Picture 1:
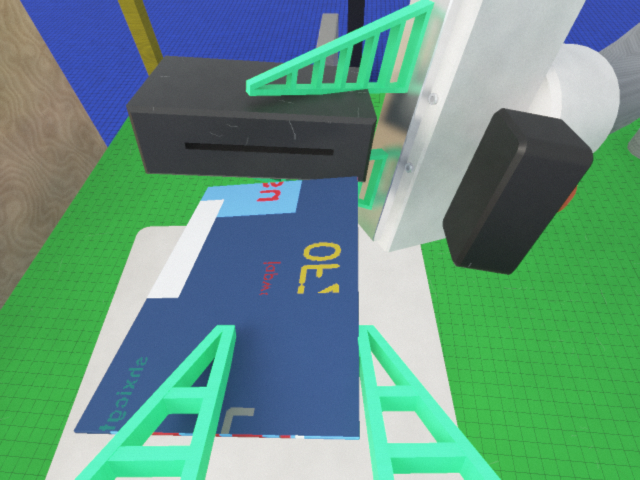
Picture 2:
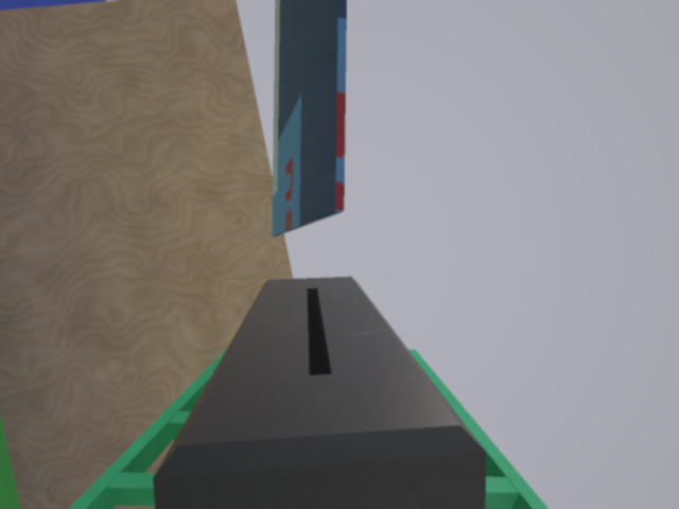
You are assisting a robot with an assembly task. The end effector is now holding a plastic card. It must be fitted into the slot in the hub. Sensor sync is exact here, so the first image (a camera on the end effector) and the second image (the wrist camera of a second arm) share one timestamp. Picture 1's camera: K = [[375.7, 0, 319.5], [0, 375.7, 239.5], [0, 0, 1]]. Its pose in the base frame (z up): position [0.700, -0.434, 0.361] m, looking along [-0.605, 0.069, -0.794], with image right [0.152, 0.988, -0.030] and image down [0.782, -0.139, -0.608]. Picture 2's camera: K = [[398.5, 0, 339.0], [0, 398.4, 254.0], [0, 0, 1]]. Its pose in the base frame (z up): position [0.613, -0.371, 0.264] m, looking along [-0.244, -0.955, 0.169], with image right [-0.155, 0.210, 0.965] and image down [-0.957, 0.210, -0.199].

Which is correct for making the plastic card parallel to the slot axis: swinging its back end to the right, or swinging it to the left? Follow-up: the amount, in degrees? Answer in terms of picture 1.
right, 7°

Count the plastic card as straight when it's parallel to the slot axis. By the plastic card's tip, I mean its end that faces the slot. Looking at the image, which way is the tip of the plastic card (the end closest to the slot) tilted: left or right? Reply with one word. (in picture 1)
right
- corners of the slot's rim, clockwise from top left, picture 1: (184, 142), (334, 149), (333, 155), (185, 149)

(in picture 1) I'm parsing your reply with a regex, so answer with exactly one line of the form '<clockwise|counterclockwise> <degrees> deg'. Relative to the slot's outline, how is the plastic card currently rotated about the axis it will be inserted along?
counterclockwise 11 deg

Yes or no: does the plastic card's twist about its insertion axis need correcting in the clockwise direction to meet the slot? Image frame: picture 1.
Yes
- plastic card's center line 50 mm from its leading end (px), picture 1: (251, 287)

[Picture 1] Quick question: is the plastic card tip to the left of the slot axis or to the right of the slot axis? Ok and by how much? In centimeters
right, 0.88 cm

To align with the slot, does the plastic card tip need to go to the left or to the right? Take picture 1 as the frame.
left
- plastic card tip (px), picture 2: (293, 229)

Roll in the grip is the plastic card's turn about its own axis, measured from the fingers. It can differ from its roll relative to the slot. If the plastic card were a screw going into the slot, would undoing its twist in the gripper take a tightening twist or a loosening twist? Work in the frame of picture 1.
It would take a tightening twist of 8 degrees.

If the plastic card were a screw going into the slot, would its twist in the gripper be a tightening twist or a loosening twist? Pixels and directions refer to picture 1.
It would be a loosening twist of 8 degrees.
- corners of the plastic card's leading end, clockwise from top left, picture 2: (272, 236), (331, 213), (340, 213), (276, 236)
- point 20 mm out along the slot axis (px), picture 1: (255, 179)
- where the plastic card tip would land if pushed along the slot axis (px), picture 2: (297, 329)
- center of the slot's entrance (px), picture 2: (314, 315)
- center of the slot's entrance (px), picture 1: (260, 149)

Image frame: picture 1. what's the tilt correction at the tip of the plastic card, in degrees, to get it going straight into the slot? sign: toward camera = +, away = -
+2°

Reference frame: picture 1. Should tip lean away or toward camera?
toward
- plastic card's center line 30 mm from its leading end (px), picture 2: (296, 47)
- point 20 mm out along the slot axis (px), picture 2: (311, 209)
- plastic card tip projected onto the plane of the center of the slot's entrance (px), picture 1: (283, 157)
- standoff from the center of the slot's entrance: 1.68 cm

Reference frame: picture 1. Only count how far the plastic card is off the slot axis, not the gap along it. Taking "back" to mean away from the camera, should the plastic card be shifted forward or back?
forward
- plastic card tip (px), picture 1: (281, 182)

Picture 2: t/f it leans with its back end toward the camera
false

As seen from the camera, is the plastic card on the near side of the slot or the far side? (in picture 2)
near
